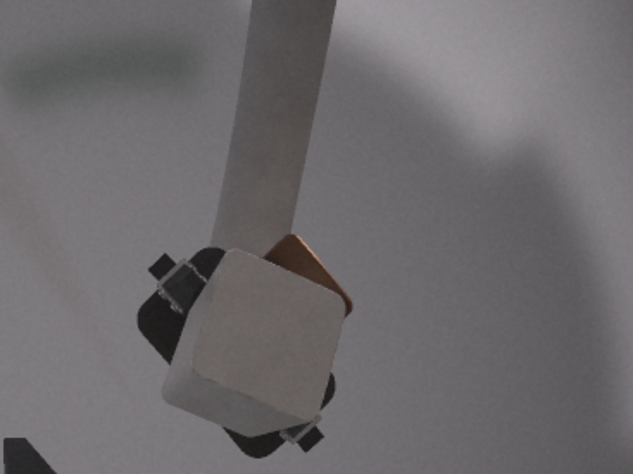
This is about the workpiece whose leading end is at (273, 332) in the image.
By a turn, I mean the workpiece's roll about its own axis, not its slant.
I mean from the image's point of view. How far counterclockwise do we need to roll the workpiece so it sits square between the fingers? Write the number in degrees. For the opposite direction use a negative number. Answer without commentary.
-28
